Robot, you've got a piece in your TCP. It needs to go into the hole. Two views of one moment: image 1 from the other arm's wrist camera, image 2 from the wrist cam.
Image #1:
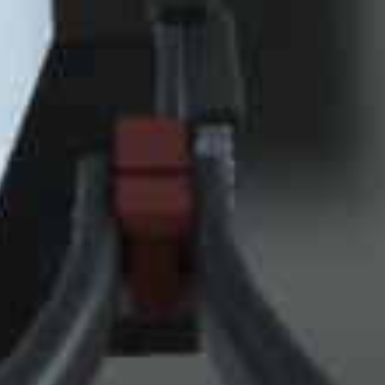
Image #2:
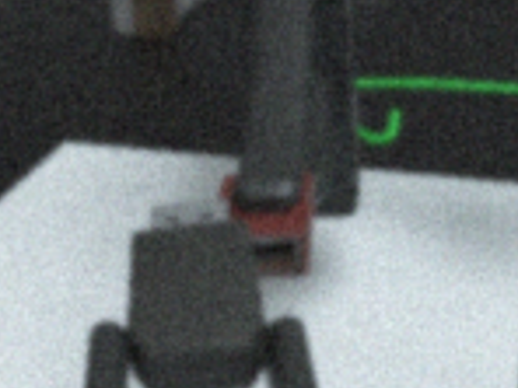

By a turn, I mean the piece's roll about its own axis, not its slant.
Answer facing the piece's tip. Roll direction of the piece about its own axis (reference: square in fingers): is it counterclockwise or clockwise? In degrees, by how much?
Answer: clockwise, 5 degrees
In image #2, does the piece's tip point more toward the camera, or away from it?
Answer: away
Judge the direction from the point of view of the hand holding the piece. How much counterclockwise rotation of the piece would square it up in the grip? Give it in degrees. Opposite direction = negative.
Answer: -5
